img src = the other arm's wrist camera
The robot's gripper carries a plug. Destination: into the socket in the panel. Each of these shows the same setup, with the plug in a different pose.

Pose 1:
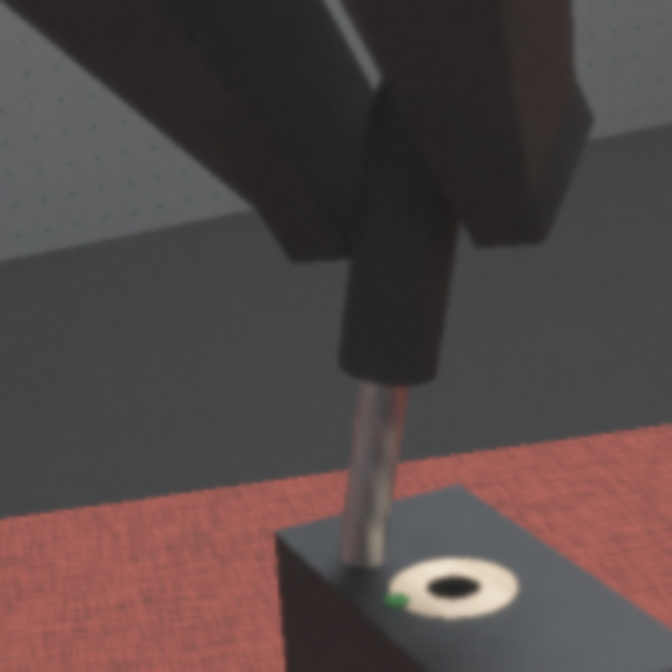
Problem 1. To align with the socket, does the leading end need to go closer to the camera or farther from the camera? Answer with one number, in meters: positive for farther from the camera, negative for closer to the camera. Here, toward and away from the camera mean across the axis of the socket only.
-0.0048
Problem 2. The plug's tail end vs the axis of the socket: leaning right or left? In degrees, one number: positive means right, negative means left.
10
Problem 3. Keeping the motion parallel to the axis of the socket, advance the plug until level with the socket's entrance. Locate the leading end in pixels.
[360, 566]

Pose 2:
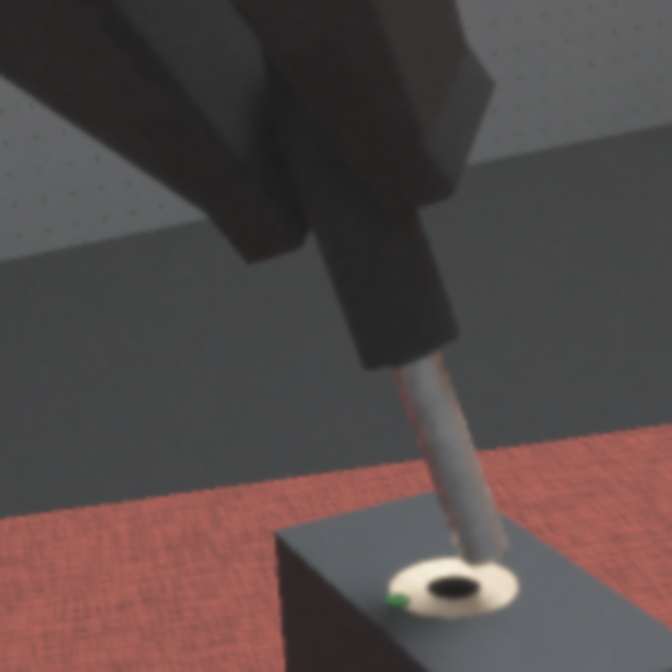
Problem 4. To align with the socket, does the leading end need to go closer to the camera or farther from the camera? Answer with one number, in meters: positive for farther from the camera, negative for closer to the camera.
0.0018
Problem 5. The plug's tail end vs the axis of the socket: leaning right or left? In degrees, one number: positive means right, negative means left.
-17
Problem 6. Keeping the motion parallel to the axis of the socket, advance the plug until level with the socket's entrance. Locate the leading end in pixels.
[488, 596]

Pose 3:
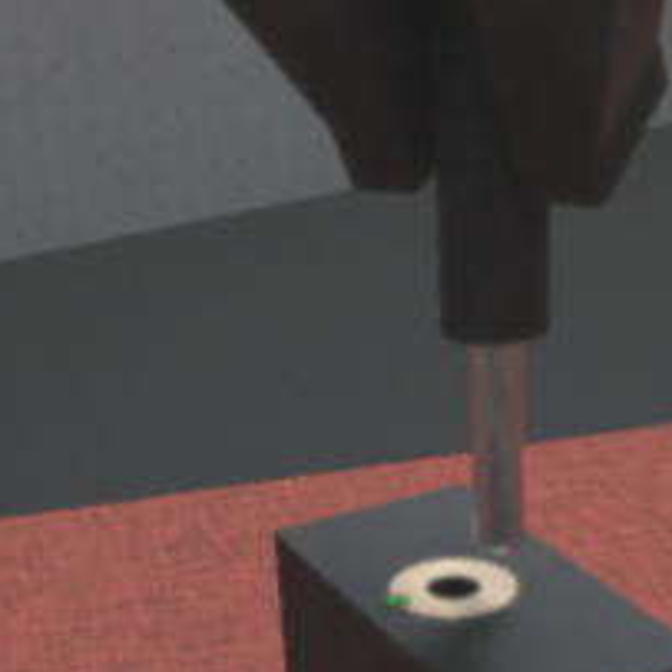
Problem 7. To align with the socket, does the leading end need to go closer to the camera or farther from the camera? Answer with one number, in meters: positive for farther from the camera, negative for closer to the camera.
0.0025
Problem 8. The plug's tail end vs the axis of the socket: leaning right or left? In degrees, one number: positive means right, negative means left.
0
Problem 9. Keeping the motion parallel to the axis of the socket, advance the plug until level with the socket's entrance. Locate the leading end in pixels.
[500, 601]

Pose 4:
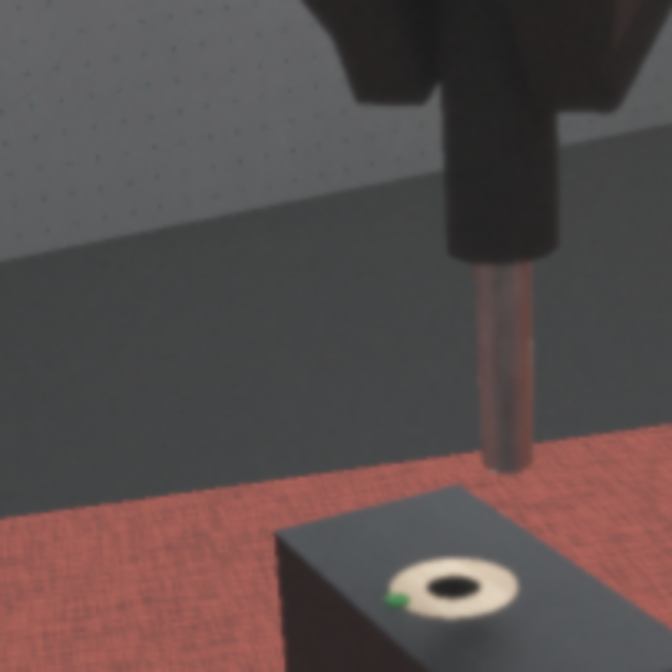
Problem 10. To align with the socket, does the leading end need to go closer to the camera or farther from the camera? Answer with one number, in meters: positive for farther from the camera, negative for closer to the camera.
0.0022
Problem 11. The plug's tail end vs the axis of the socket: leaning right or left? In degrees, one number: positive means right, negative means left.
0
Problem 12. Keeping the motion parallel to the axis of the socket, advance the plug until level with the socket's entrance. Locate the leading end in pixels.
[510, 598]

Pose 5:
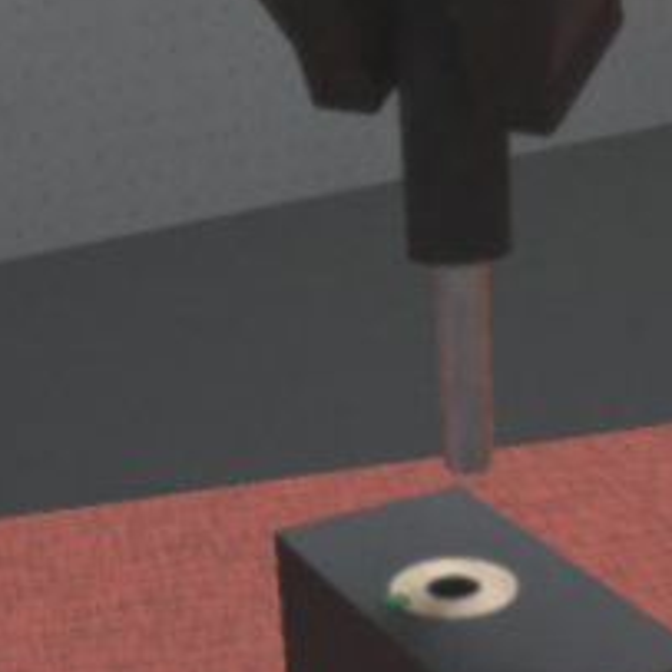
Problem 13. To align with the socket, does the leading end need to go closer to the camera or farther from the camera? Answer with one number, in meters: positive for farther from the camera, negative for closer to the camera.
-0.0025
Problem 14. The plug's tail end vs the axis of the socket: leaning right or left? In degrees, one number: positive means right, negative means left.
-1
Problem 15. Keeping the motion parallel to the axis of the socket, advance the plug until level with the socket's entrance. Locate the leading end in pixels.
[472, 573]

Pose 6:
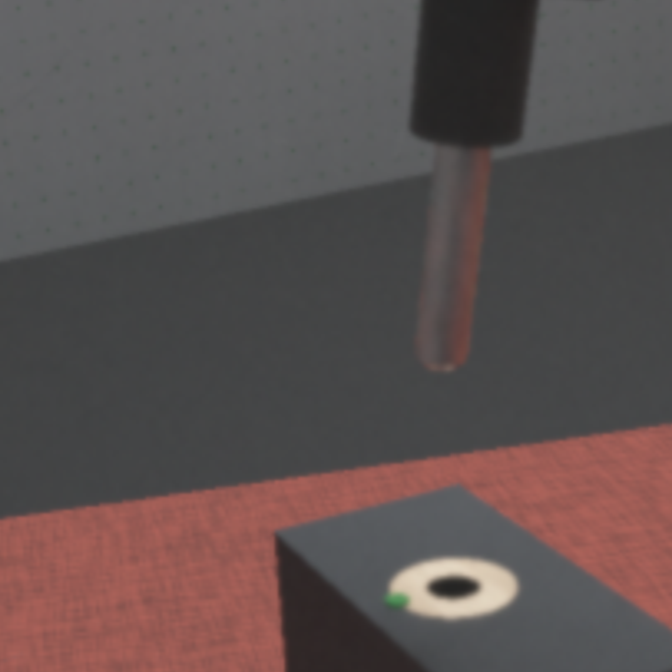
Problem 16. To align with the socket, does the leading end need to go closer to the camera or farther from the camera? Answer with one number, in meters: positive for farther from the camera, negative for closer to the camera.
0.0011
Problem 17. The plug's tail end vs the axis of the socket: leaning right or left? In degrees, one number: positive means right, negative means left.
8
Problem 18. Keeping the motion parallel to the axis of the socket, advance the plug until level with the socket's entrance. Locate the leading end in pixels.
[447, 593]

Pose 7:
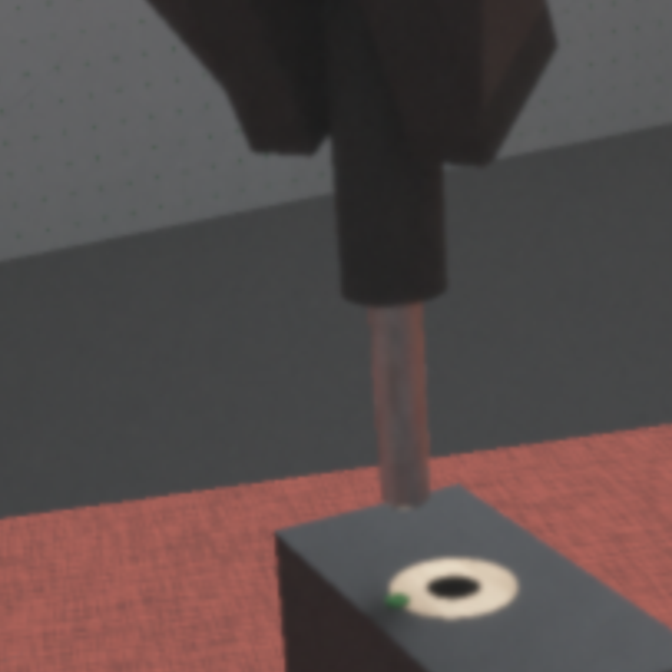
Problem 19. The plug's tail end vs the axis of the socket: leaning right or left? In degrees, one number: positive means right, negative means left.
-1
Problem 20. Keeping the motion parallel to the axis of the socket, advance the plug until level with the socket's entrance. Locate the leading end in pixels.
[410, 590]
